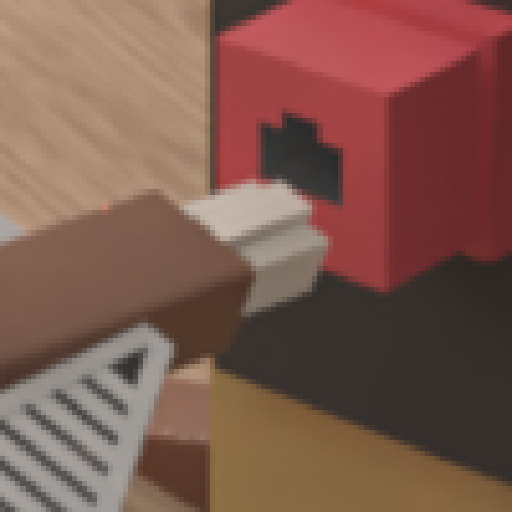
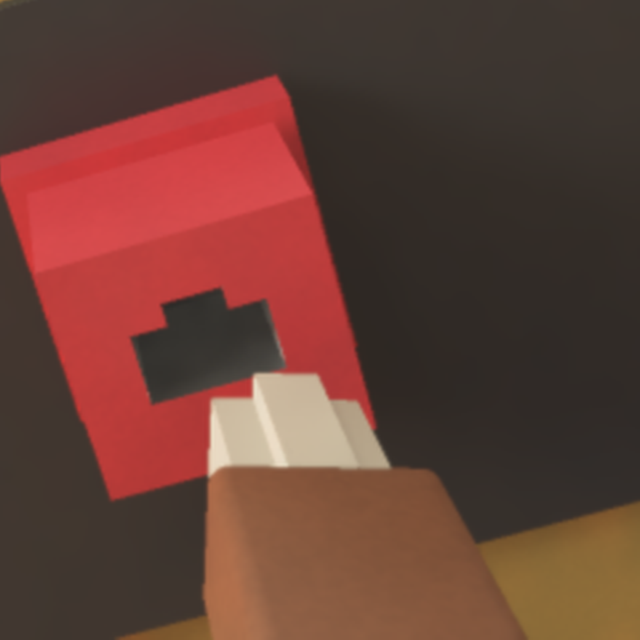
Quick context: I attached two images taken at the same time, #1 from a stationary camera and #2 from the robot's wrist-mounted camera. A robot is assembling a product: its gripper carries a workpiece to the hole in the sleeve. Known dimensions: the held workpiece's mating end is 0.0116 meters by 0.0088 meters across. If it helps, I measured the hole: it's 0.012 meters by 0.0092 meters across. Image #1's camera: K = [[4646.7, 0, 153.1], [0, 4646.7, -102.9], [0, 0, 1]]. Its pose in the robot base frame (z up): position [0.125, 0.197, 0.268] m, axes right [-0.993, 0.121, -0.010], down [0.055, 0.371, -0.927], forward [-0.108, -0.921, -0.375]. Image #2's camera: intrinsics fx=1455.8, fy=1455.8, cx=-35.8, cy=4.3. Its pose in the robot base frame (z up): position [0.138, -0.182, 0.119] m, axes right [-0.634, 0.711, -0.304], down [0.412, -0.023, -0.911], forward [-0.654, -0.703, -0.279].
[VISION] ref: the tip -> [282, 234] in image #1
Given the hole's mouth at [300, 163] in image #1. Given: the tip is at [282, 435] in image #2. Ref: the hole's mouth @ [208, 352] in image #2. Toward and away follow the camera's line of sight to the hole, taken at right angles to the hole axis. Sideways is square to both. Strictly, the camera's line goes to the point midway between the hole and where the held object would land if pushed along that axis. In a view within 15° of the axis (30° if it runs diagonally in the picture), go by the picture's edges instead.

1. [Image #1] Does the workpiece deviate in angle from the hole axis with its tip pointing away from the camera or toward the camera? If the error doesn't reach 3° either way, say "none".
away
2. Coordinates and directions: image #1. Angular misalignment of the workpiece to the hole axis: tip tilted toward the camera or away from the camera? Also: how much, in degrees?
away, 3.6°
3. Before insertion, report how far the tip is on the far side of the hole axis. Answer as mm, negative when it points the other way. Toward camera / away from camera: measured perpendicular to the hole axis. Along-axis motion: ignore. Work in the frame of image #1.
0
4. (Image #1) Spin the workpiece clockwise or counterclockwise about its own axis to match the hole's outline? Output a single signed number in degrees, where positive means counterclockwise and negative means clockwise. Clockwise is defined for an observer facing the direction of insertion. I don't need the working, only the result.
17.7
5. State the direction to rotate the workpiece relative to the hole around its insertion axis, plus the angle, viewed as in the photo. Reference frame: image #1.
counterclockwise, 17.7°
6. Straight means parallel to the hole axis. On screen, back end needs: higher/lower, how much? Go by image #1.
Lower, 5.0°
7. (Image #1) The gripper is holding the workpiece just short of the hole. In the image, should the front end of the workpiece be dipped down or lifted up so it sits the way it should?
up
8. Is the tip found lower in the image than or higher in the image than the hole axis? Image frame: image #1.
lower
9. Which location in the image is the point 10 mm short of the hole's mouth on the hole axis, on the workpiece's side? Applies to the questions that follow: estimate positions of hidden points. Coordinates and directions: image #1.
[241, 194]
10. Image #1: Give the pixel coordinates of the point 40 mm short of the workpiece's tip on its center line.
[30, 329]
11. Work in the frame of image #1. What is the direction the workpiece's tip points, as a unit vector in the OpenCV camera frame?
[0.66, -0.19, 0.73]
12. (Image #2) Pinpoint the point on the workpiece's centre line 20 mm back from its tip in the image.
[334, 579]
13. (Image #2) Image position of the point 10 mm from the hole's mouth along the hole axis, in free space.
[228, 418]
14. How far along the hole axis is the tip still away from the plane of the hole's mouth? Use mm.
7 mm
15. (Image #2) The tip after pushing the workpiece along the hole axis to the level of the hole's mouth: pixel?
[264, 386]
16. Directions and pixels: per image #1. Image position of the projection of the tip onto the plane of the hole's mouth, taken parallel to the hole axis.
[326, 211]
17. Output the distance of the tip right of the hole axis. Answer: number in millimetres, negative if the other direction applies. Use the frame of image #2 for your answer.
4
